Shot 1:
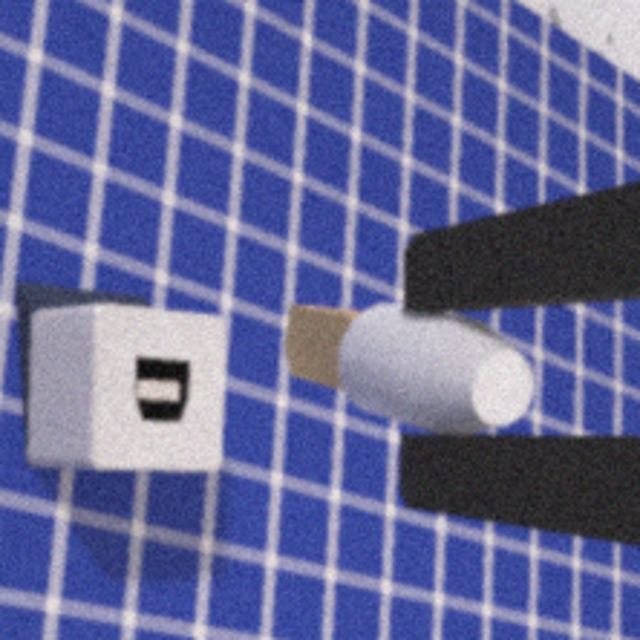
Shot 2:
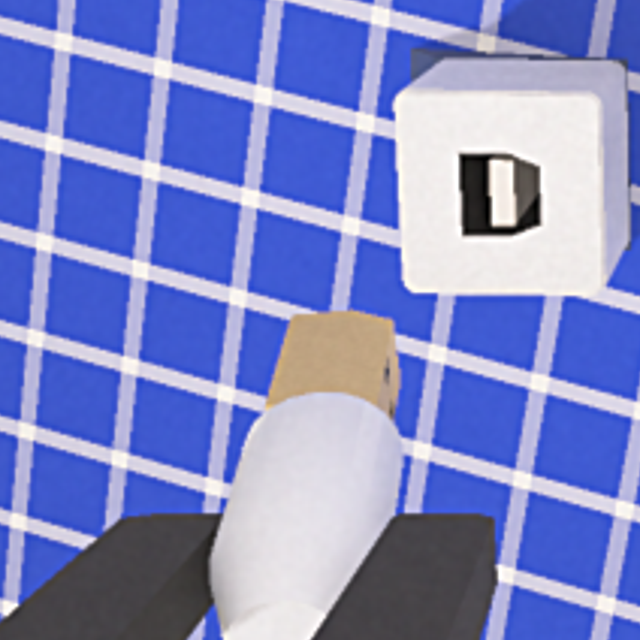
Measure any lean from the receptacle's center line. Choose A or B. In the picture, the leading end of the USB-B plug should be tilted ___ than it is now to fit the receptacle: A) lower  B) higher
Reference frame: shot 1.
A
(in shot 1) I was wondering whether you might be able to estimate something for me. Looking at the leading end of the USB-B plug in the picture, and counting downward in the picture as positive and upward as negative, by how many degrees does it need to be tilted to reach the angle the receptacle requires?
+10°
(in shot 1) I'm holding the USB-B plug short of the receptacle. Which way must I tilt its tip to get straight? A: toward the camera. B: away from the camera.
A
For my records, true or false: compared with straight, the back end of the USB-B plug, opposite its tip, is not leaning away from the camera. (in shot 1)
True
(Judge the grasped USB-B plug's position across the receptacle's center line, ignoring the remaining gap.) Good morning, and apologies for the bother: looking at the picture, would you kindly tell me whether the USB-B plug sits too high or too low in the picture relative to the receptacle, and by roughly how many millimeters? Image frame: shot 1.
Too high, by 4.7 mm
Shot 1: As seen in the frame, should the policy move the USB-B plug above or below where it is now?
Below
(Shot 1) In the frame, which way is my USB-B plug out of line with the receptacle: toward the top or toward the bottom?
top
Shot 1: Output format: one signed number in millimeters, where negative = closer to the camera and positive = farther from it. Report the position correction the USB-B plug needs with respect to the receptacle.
2.9
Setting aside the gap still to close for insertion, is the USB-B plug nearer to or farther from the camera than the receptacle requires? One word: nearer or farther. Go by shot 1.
nearer
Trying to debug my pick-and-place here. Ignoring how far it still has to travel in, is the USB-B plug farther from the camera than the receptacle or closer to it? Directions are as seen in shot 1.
Closer
